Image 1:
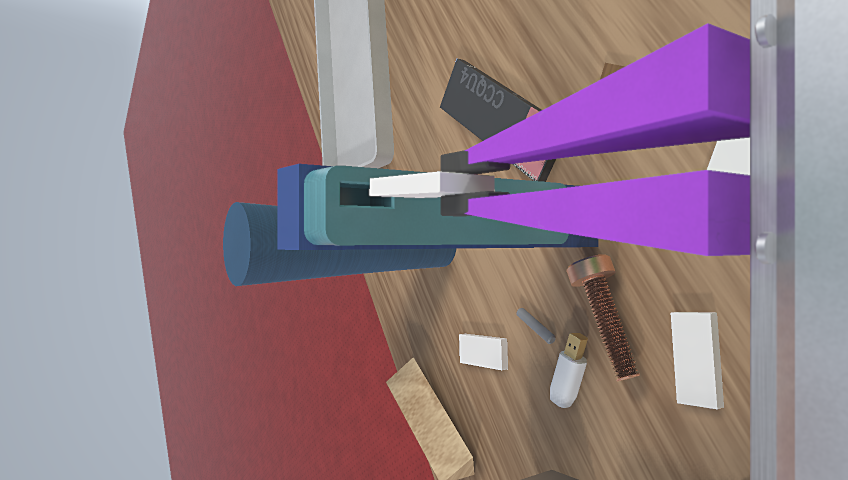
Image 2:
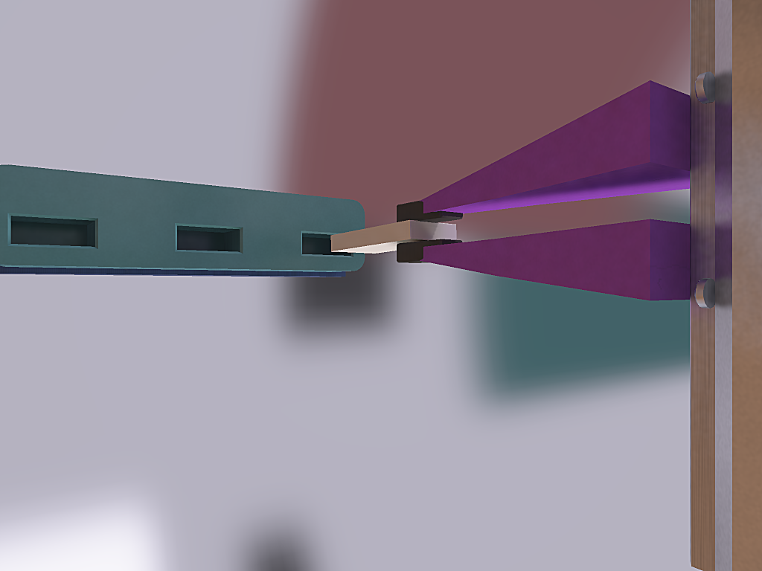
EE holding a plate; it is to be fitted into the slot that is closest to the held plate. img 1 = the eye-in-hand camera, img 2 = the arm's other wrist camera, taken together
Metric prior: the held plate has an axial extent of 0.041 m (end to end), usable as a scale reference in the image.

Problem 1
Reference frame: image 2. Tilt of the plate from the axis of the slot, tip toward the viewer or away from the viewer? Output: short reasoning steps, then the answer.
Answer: If it were straight, the plate would be seen about 33° from end-on
It's seen about 36° from end-on
Its rear end leans 36 - 33 = 3° away from the viewer, so its tip points toward the viewer
Answer: toward
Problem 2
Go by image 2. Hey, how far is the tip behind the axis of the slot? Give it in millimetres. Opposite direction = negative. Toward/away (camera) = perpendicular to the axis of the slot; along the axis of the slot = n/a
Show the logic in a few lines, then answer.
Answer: Image 2: tip at [353, 244], slot at [328, 244]
Image 1: tip at [394, 188], slot at [367, 195]
Let g be the gap along the axis, d the offset away from image 2's camera, and s the offset downward in image 2
s ≈ 1.1 mm
In image 2 it looks 8.6 mm out along the axis: 0.5 g + 0.87 d = 8.6
In image 1 it looks 9.2 mm out along the axis: 0.51 g - 0.86 d + 0.01 s = 9.2
Solving: g = 17.6 mm, d = -0.2 mm
Answer: -0.2
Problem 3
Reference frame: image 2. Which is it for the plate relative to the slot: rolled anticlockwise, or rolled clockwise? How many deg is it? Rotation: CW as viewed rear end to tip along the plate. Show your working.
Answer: Across its tip, its midline runs from [353, 236] to [353, 252]
Matched to the slot, that would run from [353, 236] to [353, 252]
So it's rolled about 0°
Answer: 0°
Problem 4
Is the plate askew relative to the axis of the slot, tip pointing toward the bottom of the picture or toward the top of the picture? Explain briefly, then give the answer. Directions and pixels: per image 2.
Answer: Tip at [353, 244]
30 mm back along its center line: [409, 235]
If it were straight, that would be at [405, 239]
The difference has a component of 3.0 px toward the top of the picture
At about 3.24 px/mm, that's 3.0 / 3.24 = 0.9 mm
Its rear end leans asin(0.9 / 30) = 2° that way, so its tip points toward the bottom of the picture
Answer: down
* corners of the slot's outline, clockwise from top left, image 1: [341, 182], [392, 185], [392, 206], [341, 205]
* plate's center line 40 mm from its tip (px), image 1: [465, 183]
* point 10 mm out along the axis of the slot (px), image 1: [382, 193]
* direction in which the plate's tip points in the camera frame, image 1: [-0.53, -0.04, 0.85]
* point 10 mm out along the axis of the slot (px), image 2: [342, 242]
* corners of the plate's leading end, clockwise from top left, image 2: [330, 235], [374, 238], [374, 253], [330, 251]
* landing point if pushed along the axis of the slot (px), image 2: [328, 247]
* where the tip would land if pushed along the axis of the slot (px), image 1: [368, 192]
